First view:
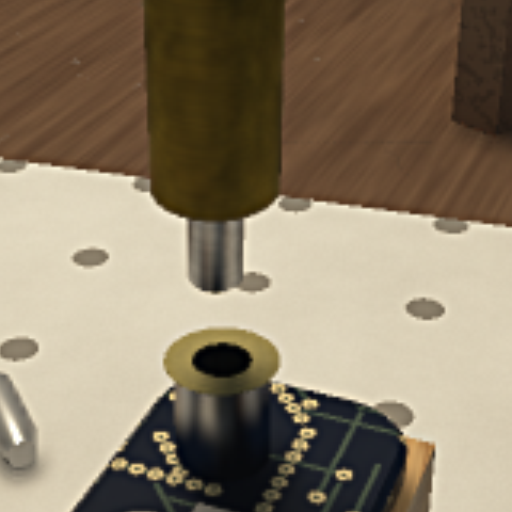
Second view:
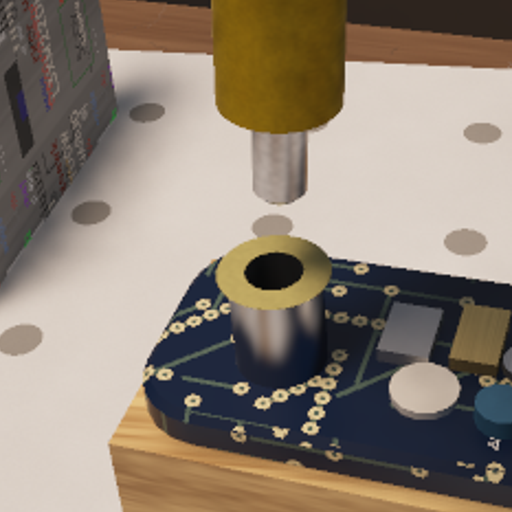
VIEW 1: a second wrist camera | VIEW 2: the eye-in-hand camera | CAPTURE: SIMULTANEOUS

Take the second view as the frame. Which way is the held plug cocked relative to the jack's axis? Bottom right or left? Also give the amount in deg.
Left, 3.8°
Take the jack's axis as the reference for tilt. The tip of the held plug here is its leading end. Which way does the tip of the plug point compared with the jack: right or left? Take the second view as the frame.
Left
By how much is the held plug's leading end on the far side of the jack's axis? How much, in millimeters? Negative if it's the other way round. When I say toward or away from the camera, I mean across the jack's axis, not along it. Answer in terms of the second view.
-0.5
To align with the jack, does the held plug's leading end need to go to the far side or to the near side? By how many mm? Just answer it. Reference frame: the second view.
Far side, 0.5 mm
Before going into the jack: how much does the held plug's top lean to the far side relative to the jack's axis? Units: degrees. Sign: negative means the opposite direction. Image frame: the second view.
0.6
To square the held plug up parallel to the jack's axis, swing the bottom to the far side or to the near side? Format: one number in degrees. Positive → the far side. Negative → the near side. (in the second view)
0.6
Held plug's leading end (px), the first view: (215, 282)
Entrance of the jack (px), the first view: (222, 360)
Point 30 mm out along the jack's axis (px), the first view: (218, 92)
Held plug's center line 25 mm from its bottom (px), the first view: (214, 50)
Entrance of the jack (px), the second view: (274, 271)
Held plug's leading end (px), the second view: (280, 193)
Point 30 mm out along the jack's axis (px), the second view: (250, 17)
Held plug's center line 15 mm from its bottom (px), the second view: (279, 62)
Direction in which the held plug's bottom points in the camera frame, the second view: [0.00, 0.83, 0.55]
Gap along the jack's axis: 10.3 mm
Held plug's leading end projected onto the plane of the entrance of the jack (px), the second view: (287, 273)
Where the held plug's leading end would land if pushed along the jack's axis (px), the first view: (216, 367)
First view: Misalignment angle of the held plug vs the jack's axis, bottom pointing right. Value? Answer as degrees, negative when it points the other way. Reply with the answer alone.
-0.4
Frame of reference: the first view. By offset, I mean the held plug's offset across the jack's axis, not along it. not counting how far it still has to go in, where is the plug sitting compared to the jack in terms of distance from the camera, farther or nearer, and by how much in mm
nearer, 1.3 mm
